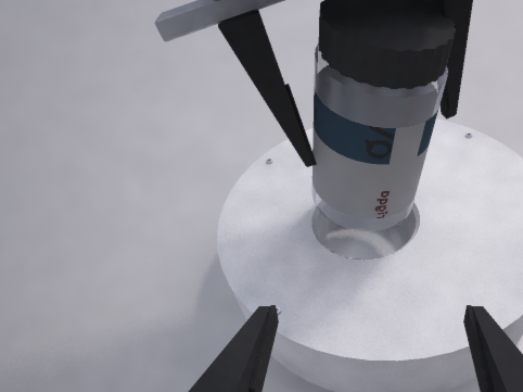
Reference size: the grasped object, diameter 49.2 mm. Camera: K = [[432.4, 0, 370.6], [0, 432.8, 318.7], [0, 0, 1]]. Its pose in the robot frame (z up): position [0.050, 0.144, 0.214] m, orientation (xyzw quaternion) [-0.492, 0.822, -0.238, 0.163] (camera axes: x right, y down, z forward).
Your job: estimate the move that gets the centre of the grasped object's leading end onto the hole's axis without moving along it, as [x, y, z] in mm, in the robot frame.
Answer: [-2.8, 0.3, 0.0]
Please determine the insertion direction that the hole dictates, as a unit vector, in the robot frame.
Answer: [0.00, 0.00, -1.00]
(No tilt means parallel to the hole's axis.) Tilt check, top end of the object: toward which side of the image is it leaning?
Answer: Right
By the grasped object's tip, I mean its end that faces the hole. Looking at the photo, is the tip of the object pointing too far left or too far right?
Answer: It's pointing too far left.
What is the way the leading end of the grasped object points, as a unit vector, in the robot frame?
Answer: [0.07, 0.15, -0.99]
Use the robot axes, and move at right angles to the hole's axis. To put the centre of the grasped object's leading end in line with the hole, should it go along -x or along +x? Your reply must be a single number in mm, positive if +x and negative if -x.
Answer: -2.8
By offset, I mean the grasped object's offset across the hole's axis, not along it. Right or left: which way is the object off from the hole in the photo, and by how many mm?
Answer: Left, 1.0 mm
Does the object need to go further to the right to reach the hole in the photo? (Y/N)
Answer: Y
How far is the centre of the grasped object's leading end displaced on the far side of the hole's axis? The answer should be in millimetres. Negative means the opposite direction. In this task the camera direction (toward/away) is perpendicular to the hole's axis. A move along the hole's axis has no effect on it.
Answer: 2.7
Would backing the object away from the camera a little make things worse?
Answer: Yes
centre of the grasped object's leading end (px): (362, 198)
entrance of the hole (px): (365, 218)
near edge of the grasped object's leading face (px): (364, 231)
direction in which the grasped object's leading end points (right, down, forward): [-0.13, 0.55, 0.82]
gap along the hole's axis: 11.0 mm
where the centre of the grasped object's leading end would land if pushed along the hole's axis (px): (363, 215)
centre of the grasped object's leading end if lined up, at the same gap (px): (364, 201)
